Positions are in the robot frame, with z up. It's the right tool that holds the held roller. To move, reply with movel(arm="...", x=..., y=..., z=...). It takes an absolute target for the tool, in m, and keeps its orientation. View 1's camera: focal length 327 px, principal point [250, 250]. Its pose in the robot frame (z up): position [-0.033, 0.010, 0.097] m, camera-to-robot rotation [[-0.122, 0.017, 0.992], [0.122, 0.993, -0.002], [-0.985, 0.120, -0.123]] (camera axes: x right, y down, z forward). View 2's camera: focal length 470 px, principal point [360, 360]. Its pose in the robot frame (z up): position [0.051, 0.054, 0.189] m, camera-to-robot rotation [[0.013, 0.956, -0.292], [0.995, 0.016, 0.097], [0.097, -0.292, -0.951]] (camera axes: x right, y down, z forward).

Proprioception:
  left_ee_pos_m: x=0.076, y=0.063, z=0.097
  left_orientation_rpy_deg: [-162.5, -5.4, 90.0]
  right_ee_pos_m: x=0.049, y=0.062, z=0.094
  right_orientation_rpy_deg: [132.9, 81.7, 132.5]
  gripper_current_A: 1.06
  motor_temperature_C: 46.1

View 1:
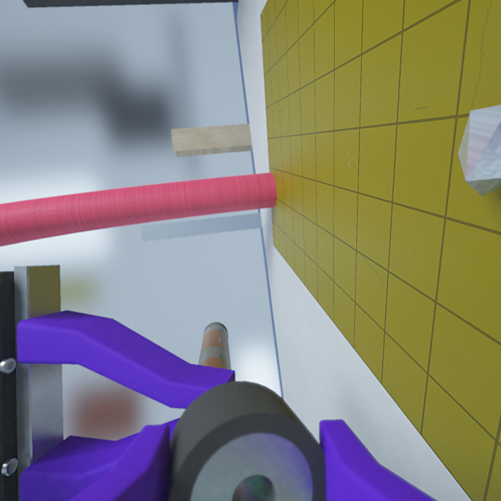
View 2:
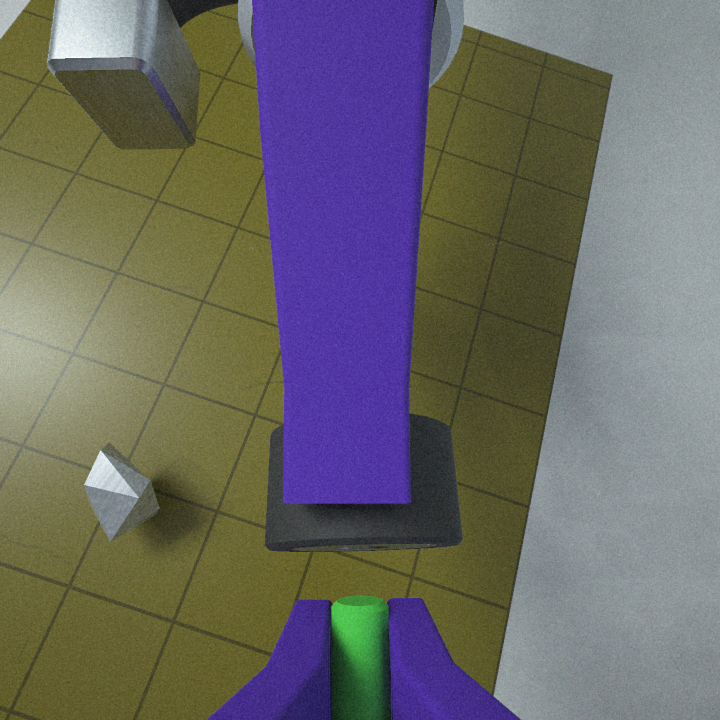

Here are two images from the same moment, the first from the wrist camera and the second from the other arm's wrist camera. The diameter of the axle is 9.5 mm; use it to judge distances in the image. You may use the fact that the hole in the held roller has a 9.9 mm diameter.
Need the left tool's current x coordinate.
0.076 m

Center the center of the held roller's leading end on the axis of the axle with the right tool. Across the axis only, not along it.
movel(arm="right", x=0.049, y=0.060, z=0.101)

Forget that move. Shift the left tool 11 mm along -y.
movel(arm="left", x=0.076, y=0.052, z=0.097)
